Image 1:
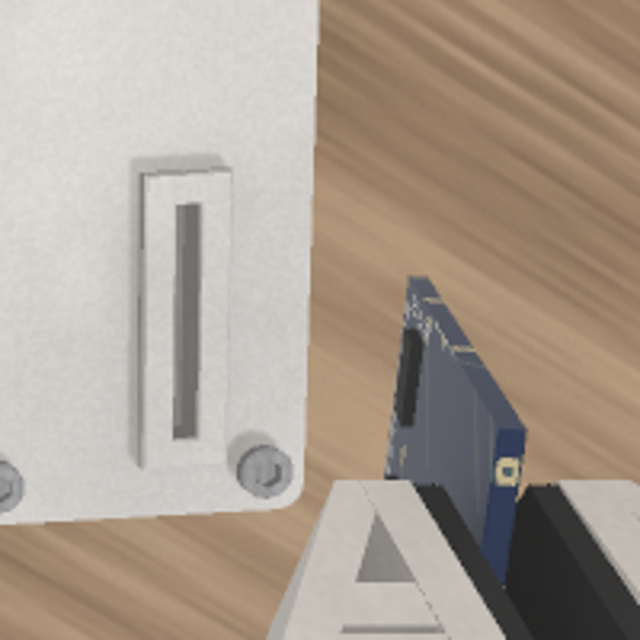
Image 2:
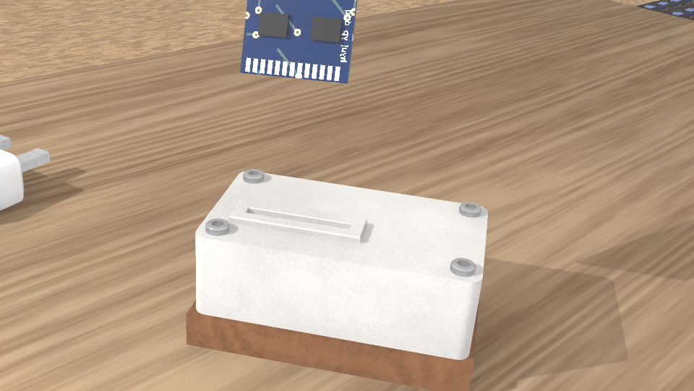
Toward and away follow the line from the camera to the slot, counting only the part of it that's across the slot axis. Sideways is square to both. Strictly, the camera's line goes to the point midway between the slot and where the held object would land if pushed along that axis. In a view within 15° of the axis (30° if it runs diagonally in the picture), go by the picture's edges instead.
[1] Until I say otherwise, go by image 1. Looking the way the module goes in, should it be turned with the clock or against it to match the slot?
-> Against it
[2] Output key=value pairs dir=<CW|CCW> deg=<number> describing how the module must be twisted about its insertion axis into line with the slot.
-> dir=CCW deg=3
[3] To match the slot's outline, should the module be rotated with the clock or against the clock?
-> against
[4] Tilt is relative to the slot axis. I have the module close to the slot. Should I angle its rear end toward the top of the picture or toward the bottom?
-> Top
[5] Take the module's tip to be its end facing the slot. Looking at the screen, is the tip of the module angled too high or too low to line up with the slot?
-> Too high
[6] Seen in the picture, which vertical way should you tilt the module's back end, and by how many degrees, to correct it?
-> Up, 12°
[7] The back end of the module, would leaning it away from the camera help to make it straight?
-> Yes
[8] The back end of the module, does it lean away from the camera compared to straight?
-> No
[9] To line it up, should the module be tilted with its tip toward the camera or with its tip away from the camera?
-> Tilt it 19° with its tip toward the camera.
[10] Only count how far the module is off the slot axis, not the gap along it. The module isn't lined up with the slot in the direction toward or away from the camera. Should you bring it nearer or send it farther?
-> Nearer
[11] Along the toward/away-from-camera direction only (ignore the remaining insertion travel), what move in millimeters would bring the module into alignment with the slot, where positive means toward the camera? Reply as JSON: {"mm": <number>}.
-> {"mm": 5.4}
